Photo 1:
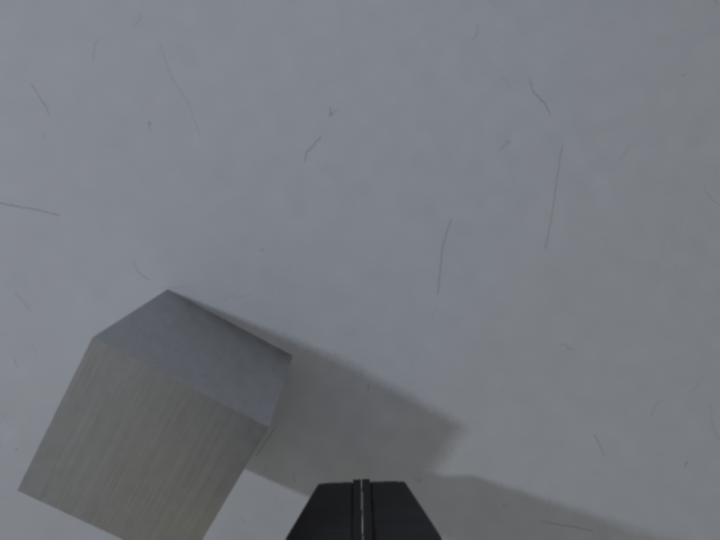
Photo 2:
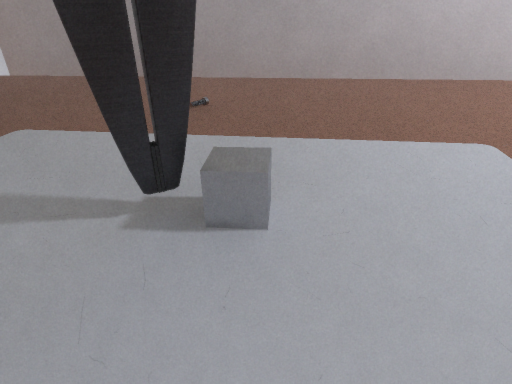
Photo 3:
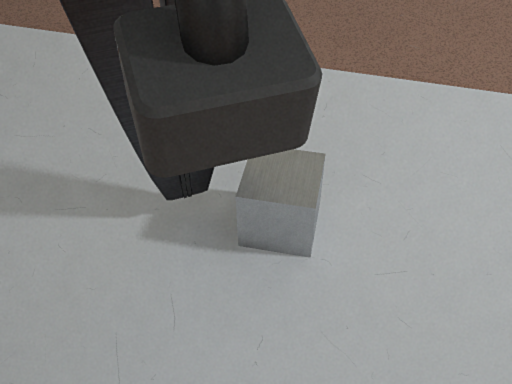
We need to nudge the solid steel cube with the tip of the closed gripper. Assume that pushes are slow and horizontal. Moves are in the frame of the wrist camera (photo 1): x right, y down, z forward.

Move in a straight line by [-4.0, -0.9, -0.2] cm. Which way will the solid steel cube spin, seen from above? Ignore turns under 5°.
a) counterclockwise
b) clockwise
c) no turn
b

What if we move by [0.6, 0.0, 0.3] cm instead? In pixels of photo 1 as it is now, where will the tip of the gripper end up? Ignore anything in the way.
[389, 489]

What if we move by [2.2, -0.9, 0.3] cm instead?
[457, 452]
